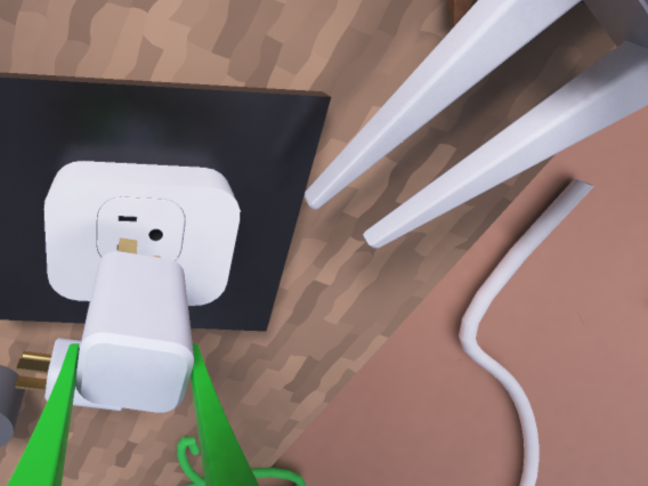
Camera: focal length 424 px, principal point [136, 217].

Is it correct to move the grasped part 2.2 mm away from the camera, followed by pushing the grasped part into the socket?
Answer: No. That move goes the wrong way. Swing the grasped part's rear end 2° right and 3° away from the camera, pivoting on its tip. Twist it 6° counterclockwise, as seen from its rear end. Move the grasped part 2.2 mm towards the camera. Then push it straight in.
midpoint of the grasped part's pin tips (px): [140, 257]
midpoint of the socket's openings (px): [140, 234]
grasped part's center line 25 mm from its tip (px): [137, 301]
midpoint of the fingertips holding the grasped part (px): [133, 349]
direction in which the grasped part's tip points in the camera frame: [0.04, -0.44, 0.90]
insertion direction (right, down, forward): [0.00, -0.48, 0.88]
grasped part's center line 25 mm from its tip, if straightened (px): [140, 304]
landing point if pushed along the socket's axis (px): [139, 239]
